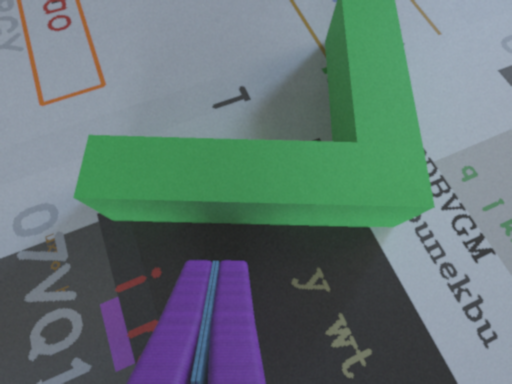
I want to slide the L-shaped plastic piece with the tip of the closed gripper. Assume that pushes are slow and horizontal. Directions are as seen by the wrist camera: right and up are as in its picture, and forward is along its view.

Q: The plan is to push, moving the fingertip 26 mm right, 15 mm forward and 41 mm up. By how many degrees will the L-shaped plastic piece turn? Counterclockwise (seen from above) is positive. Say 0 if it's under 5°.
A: 0

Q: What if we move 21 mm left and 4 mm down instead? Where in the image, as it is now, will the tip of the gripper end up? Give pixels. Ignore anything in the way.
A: (149, 303)

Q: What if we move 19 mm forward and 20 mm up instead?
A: (224, 221)

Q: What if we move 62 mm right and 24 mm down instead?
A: (415, 367)
